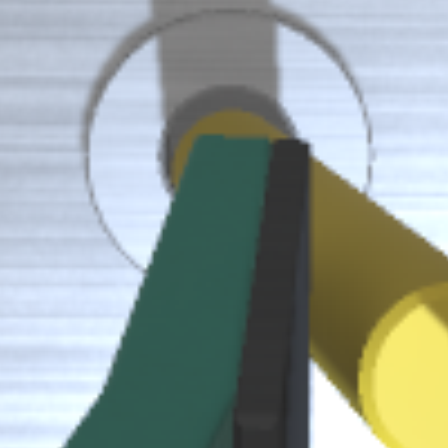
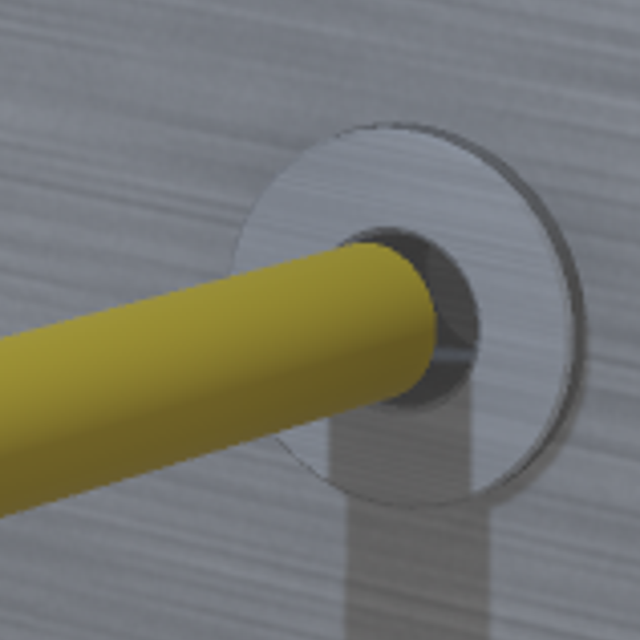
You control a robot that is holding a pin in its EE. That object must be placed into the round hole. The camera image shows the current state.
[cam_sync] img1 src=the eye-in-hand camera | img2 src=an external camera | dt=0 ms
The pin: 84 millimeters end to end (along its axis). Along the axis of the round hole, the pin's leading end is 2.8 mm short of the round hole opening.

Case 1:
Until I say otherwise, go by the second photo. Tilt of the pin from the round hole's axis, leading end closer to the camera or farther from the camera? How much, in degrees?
7.5° closer

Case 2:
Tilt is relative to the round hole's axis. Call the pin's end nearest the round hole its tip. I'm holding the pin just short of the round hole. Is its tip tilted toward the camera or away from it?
Toward the camera.

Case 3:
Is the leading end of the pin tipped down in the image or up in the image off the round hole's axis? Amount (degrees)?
4.8° down

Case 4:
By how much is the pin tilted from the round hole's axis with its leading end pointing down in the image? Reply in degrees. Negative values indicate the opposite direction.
4.8

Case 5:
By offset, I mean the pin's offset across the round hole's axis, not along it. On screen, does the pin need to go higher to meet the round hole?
No

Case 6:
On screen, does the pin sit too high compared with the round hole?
Yes
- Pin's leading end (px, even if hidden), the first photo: (229, 168)
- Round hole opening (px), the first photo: (229, 155)
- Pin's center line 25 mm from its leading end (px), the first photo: (276, 212)
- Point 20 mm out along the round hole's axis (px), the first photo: (229, 188)
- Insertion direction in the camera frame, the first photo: [-0.07, 0.02, 1.00]
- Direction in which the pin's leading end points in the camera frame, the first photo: [-0.23, 0.02, 0.97]
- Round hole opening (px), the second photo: (394, 321)
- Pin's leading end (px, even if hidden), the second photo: (377, 319)
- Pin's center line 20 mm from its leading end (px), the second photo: (201, 369)
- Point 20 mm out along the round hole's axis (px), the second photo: (260, 382)
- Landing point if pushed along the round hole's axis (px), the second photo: (395, 311)
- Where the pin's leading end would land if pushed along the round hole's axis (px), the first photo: (229, 163)
